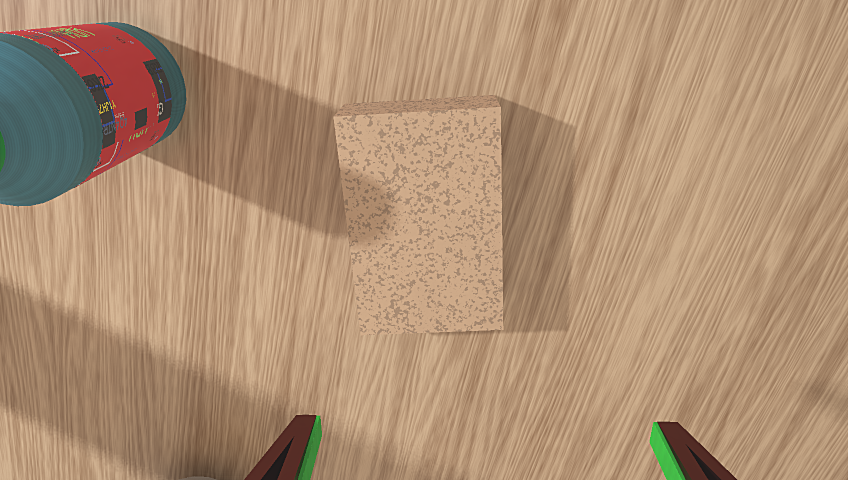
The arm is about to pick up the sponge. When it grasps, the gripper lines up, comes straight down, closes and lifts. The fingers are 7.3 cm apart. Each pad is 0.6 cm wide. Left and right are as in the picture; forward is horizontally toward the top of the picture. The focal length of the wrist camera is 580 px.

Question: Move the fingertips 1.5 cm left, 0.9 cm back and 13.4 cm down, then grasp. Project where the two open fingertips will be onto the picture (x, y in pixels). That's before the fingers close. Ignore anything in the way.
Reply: (347, 232) and (512, 234)

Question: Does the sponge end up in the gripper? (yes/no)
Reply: yes

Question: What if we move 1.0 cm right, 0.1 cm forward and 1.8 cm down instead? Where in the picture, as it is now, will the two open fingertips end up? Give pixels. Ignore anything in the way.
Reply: (372, 372) and (666, 377)

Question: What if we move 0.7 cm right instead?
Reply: (354, 425) and (684, 432)

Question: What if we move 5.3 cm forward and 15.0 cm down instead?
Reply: (380, 83) and (552, 83)
